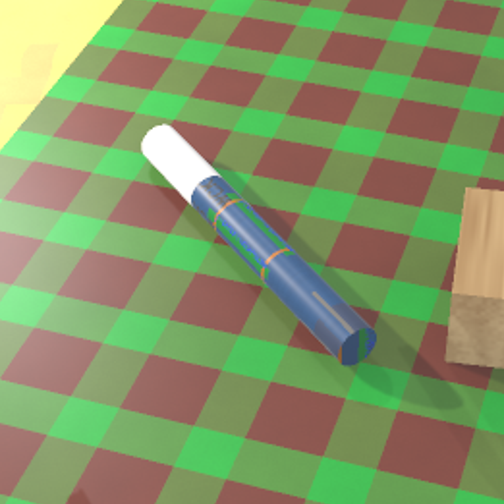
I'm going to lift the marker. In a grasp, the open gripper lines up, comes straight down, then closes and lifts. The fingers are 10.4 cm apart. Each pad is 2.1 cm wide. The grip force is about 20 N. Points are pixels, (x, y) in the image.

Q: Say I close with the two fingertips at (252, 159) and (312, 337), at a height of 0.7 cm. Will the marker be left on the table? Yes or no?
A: Yes
